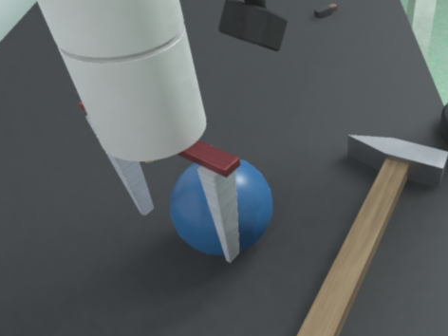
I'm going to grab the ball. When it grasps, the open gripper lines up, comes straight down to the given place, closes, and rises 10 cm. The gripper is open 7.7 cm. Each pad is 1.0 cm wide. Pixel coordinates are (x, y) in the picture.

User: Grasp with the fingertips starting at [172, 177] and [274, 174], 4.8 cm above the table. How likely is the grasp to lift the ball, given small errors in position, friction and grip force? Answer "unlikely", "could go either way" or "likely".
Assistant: could go either way
